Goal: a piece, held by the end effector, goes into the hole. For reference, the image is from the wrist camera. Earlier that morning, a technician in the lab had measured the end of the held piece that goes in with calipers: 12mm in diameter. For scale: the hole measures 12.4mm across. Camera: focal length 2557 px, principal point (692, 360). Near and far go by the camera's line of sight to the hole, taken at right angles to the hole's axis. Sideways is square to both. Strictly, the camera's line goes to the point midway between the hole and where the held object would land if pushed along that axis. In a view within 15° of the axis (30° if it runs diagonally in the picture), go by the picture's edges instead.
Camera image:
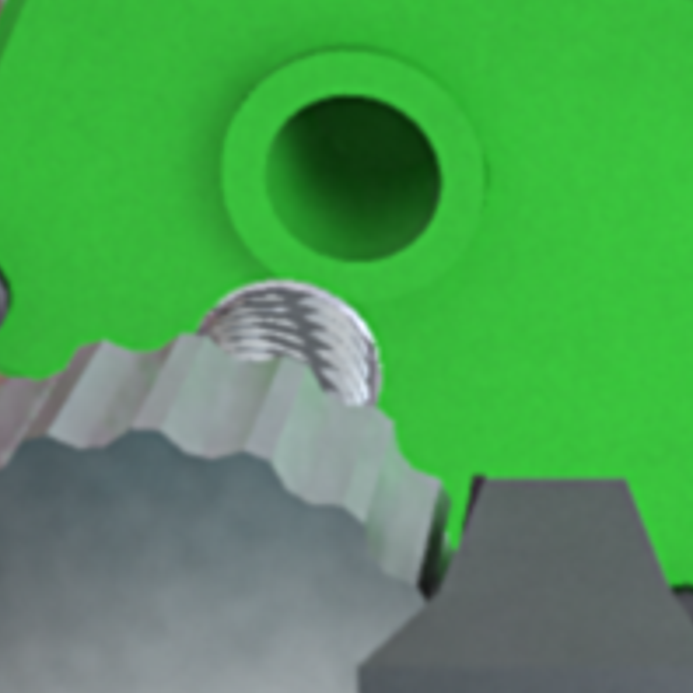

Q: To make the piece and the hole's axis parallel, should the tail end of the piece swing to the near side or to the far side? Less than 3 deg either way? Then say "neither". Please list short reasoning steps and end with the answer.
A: Leading end at (286, 365)
30 mm back along its center line: (195, 590)
If it were straight, that would be at (197, 591)
The difference has a component of 0.2 px to the near side
At about 17.46 px/mm, that's 0.2 / 17.46 = 0.0 mm
Its tail end leans asin(0.0 / 30) = 0° that way
Final answer: neither
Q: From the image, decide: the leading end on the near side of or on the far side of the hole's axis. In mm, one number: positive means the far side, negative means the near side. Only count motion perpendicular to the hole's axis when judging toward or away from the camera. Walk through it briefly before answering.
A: Leading end at (286, 365), hole at (353, 179)
Gap along the axis ≈ 24.5 mm
Pushed straight in, it lands at (339, 233)
Its miss has a component of 55.1 px to the far side
Scale that way ≈ 13.41 px/mm
Offset = 55.1 / 13.41 = 4.1 mm
Final answer: +4.1
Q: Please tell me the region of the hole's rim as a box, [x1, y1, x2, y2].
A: [264, 94, 442, 262]
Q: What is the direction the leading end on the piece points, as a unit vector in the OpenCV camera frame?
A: [0.01, -0.38, 0.93]
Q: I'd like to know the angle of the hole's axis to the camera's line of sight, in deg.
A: 20 deg
